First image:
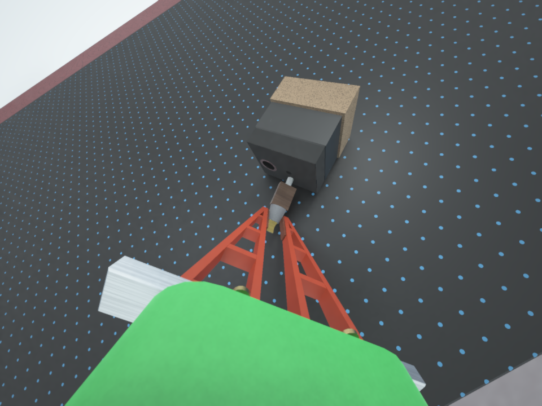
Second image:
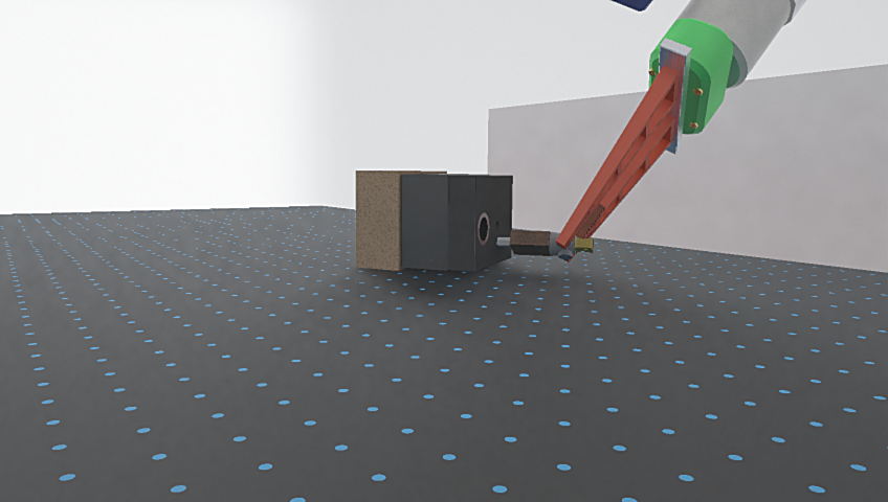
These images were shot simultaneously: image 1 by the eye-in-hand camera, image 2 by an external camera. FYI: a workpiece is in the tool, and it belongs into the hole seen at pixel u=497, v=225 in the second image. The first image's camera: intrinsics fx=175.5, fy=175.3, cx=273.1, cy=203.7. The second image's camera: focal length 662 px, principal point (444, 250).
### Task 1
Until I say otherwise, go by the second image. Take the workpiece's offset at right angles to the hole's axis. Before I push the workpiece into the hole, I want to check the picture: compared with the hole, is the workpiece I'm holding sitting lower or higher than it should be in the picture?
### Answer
lower
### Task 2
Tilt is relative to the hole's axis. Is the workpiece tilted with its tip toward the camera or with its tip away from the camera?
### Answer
It's tilted 6.7° with its tip toward the camera.
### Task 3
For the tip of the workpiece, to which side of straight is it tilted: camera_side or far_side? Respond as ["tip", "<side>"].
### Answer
["tip", "camera_side"]
